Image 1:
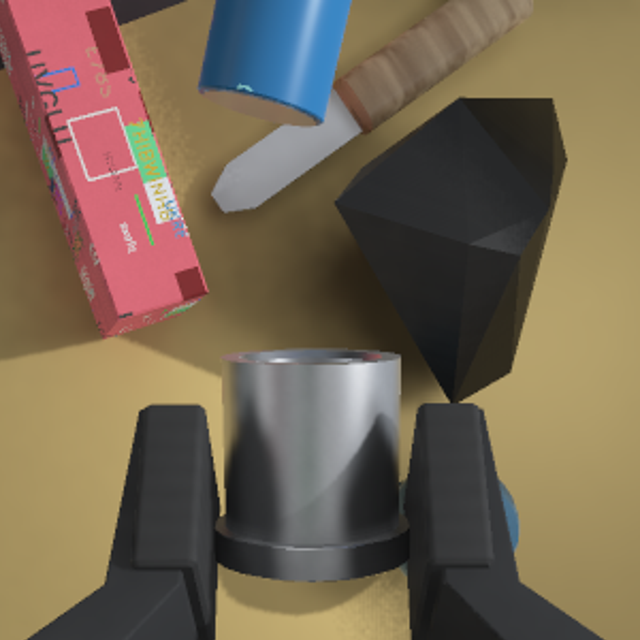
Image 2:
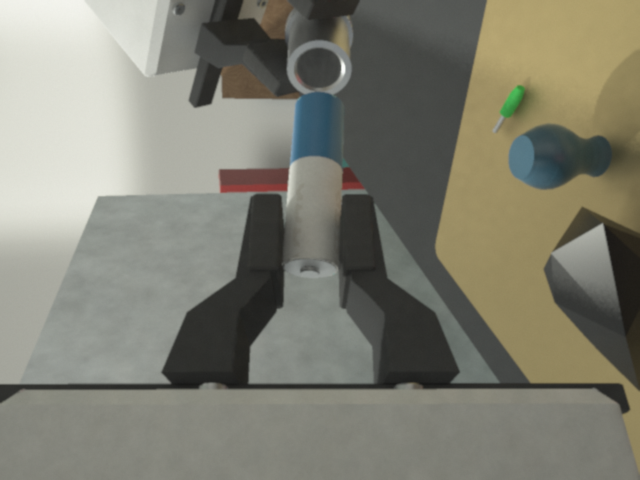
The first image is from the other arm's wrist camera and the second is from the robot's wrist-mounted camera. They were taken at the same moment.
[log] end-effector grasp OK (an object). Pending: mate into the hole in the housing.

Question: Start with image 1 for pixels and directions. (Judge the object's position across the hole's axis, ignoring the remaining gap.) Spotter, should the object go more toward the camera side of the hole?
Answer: No
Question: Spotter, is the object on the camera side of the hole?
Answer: Yes
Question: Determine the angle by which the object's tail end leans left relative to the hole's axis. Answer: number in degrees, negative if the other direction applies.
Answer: -13.9
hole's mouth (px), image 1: (311,356)
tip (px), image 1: (260,109)
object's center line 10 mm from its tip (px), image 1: (280,15)
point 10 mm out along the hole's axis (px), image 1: (310,270)
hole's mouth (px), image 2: (319,70)
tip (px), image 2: (319,107)
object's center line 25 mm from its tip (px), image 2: (315,182)
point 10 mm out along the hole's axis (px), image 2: (319,88)
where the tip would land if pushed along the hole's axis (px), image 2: (319,53)
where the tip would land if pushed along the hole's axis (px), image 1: (264,358)
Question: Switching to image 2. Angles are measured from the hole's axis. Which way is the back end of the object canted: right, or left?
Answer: It's canted left.
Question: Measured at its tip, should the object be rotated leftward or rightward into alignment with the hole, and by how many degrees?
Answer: Leftward, 3.1°
